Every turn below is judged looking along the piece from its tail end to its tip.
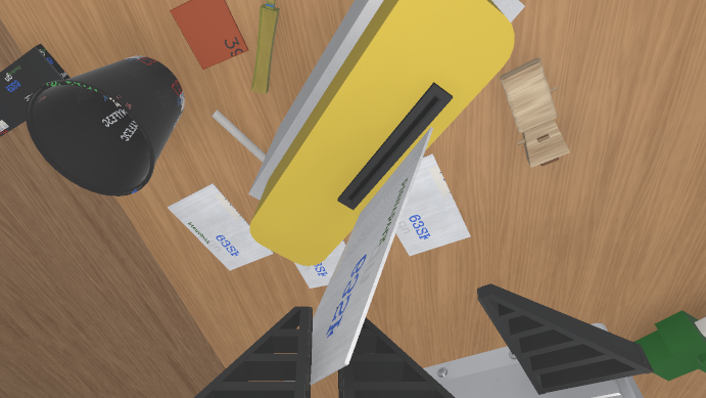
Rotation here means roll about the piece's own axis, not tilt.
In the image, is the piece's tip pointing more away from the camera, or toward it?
Away
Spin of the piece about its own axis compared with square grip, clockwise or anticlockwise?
Clockwise
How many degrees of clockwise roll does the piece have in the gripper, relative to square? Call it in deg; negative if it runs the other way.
23
